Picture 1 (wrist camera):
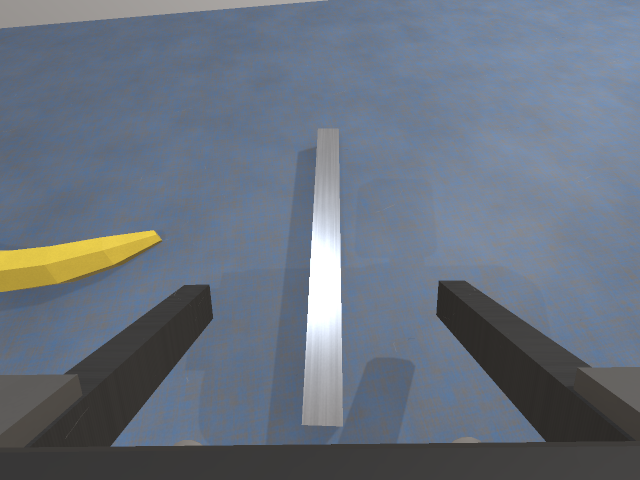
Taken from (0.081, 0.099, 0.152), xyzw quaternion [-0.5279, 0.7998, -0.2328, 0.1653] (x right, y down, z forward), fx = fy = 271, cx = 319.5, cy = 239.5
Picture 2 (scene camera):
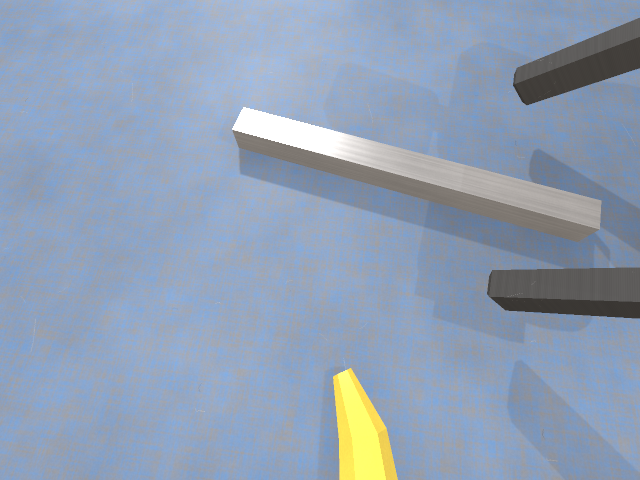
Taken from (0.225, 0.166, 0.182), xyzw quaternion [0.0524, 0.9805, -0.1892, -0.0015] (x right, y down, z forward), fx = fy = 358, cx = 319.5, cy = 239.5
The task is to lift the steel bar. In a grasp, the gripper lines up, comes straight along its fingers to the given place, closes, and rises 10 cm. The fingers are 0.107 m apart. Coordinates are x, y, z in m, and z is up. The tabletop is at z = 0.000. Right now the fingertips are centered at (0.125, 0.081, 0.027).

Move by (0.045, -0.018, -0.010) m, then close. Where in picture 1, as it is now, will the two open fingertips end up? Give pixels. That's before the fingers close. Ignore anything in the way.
(234, 229) and (410, 226)

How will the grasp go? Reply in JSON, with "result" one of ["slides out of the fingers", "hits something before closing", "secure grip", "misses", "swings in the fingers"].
{"result": "secure grip"}

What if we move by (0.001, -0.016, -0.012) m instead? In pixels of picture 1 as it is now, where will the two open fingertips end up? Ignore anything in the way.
(250, 296) and (452, 292)

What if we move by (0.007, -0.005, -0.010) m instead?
(226, 291) and (429, 287)
